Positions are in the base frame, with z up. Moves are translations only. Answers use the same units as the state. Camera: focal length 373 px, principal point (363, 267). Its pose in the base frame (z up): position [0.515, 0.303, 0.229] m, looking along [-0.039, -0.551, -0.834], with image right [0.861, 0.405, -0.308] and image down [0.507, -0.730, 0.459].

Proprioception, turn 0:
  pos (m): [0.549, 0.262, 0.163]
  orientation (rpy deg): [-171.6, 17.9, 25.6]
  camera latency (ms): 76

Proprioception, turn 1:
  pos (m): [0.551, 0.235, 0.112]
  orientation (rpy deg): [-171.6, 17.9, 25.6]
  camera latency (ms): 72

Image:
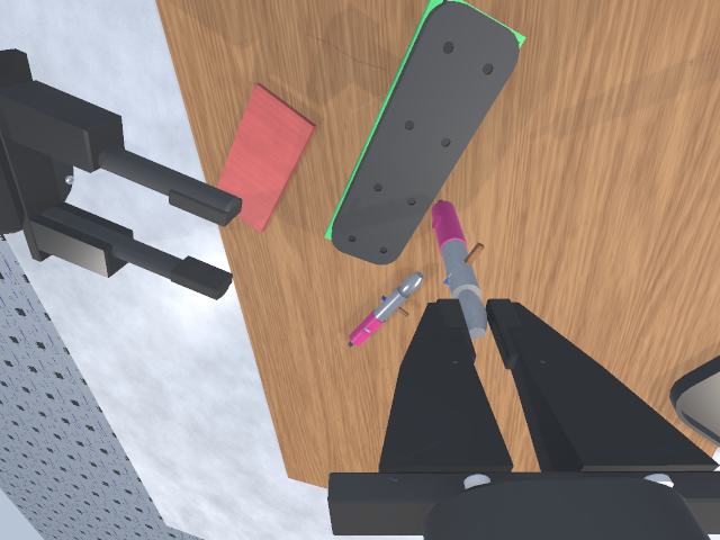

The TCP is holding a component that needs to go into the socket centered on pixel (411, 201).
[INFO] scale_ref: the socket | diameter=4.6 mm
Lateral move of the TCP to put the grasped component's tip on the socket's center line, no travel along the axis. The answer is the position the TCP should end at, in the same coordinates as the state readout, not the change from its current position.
[0.539, 0.228, 0.116]
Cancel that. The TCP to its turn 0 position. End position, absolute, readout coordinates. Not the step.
[0.549, 0.262, 0.163]
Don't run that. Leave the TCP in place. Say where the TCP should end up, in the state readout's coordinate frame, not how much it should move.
[0.551, 0.235, 0.112]
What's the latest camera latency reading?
72 ms
